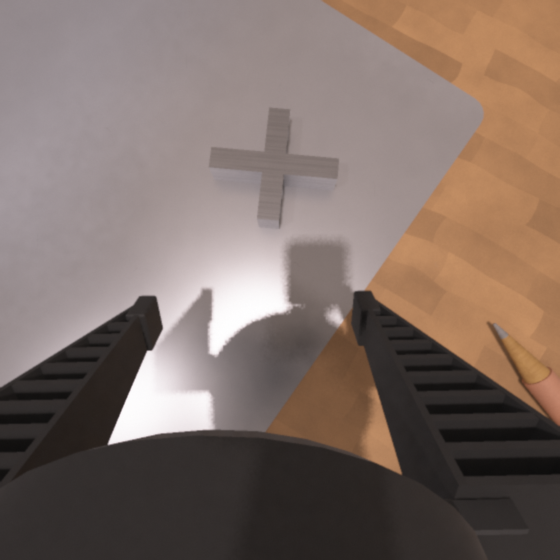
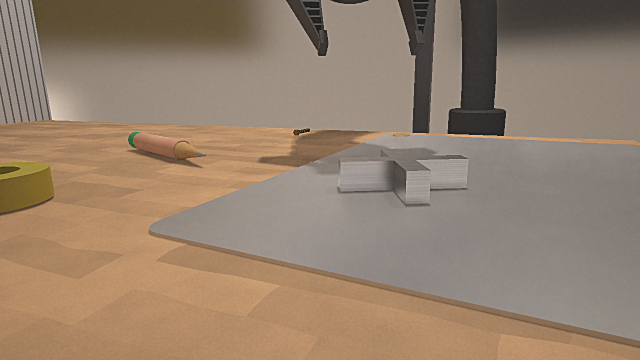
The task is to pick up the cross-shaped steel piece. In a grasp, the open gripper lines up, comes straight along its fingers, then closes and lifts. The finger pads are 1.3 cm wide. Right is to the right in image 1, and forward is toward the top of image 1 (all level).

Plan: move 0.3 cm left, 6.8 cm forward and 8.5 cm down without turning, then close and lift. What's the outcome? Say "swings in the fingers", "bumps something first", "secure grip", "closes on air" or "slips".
secure grip

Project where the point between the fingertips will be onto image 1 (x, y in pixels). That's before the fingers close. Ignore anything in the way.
(261, 213)

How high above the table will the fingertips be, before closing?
1.1 cm

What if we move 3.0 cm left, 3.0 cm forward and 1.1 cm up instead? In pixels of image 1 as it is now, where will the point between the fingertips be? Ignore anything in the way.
(177, 229)

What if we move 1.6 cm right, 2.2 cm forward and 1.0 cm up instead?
(296, 252)
